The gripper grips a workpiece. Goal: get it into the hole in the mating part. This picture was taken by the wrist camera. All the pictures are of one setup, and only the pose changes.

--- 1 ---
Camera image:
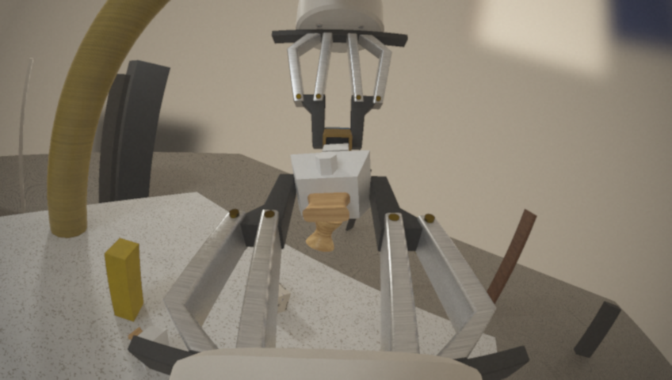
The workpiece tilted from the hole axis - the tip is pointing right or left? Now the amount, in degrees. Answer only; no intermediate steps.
right, 4°
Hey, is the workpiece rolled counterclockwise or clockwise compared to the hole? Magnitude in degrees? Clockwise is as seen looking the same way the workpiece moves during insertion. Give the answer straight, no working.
counterclockwise, 6°
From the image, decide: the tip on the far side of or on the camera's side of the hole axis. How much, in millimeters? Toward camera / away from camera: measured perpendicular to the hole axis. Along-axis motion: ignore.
far side, 2 mm
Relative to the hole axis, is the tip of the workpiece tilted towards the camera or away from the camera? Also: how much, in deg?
towards, 4°
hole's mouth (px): (337, 148)

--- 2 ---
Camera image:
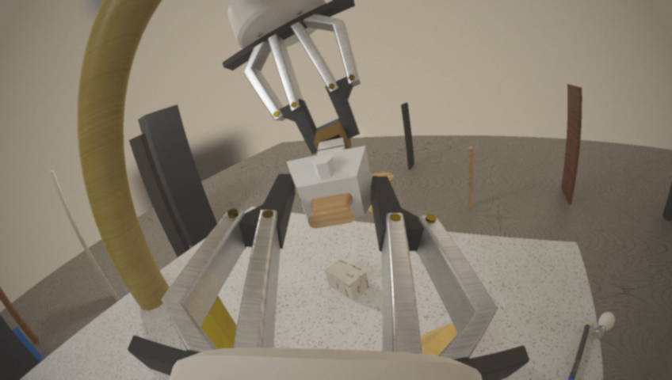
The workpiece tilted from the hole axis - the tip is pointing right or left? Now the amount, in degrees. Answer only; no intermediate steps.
right, 1°
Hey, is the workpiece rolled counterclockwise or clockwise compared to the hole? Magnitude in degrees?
clockwise, 13°
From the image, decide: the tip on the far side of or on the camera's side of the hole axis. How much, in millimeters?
0 mm
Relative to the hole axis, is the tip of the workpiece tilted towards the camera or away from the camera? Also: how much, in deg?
away, 1°
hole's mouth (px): (333, 148)

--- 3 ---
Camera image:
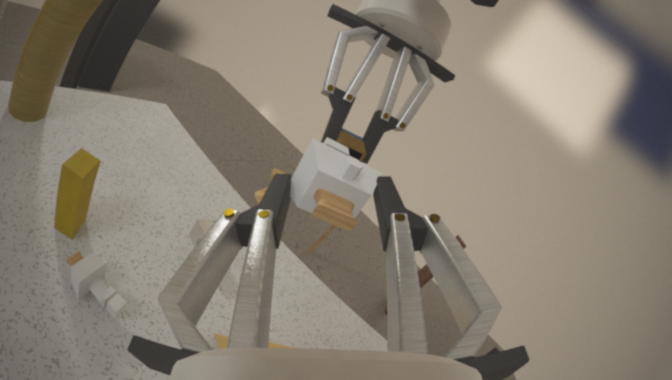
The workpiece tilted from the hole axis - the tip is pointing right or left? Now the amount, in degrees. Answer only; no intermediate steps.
left, 2°
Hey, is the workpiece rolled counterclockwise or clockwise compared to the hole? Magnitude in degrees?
clockwise, 2°
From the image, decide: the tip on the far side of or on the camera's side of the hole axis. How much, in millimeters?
camera's side, 7 mm
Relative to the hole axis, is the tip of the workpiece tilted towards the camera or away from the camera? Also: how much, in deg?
away, 1°
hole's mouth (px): (347, 158)

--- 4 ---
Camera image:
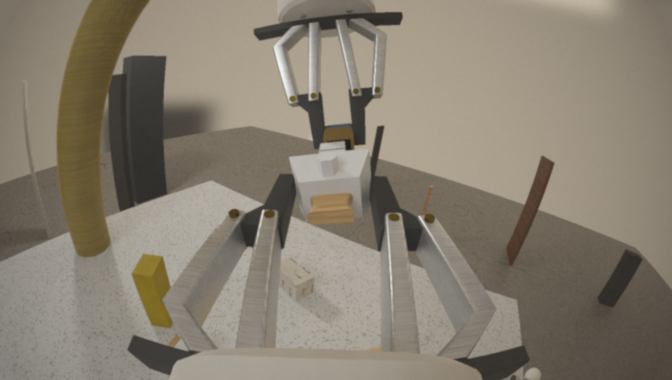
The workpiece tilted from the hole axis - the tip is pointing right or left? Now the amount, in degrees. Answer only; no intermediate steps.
0°
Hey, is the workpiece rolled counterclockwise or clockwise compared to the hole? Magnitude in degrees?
0°
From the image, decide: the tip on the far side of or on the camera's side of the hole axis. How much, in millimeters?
far side, 1 mm
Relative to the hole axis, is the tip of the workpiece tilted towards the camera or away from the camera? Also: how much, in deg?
away, 3°
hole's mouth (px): (339, 150)

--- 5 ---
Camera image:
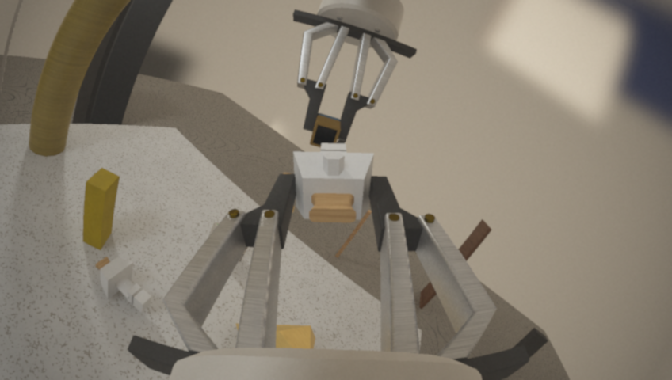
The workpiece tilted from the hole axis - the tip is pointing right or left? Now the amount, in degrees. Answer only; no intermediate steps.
0°
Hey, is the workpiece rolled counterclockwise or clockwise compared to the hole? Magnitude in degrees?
counterclockwise, 16°
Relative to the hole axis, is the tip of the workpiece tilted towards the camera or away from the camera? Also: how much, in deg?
away, 3°
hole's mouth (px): (324, 136)

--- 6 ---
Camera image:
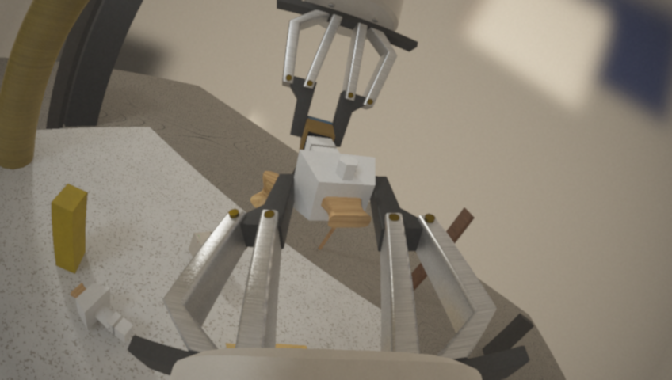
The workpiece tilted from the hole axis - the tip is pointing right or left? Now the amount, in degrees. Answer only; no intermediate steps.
left, 11°
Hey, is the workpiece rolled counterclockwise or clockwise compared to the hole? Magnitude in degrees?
counterclockwise, 4°
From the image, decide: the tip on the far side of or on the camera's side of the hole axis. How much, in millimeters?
0 mm
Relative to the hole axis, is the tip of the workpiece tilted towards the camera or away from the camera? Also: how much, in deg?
towards, 3°
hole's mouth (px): (316, 144)

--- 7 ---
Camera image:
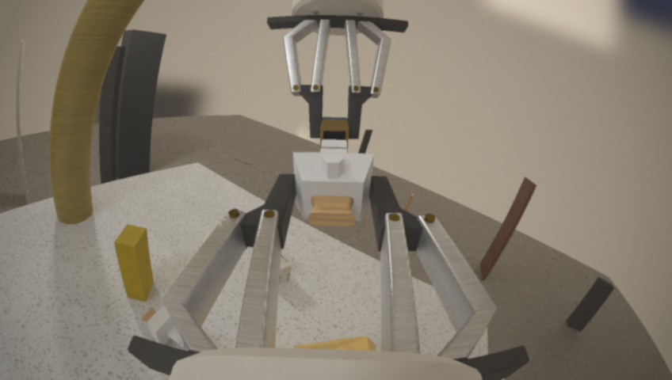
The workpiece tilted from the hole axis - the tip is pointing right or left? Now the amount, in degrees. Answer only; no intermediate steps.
0°
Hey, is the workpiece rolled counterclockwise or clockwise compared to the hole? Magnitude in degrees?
0°
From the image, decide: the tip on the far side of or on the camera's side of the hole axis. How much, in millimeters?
0 mm
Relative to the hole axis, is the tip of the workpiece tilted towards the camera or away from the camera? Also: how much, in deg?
0°
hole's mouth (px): (334, 141)

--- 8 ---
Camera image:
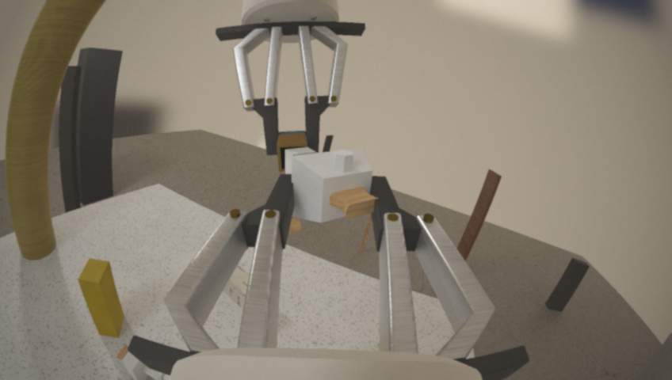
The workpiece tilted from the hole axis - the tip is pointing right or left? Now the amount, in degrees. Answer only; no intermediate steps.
left, 24°
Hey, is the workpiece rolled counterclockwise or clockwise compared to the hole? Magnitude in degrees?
clockwise, 5°
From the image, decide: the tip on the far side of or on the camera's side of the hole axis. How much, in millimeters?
0 mm
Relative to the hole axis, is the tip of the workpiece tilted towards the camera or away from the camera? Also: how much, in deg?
away, 5°
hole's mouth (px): (292, 157)
